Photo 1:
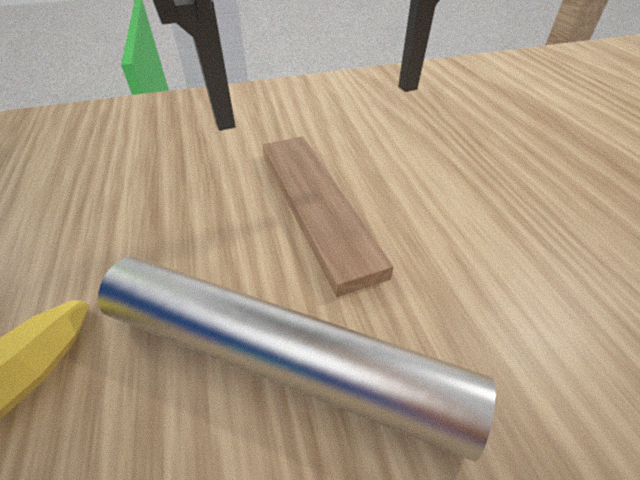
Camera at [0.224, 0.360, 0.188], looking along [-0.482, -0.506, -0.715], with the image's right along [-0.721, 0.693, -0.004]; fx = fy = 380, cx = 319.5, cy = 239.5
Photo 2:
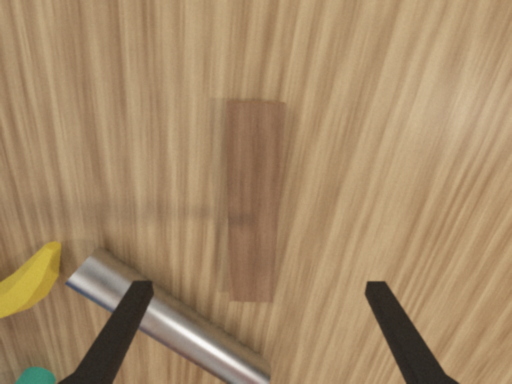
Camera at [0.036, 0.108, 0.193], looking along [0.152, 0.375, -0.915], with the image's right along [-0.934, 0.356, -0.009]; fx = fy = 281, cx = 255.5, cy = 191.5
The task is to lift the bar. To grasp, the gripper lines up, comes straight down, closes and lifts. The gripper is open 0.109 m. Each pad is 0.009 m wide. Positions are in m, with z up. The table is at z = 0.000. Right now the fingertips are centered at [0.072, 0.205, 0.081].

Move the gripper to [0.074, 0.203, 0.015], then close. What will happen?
The fingers miss it, and close on air.

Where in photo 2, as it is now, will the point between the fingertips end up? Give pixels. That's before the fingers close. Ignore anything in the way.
[255, 221]

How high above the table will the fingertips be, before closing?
0.015 m

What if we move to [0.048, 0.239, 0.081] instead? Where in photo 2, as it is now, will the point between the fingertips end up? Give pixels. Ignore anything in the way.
[322, 321]

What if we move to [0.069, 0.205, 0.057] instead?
[264, 256]
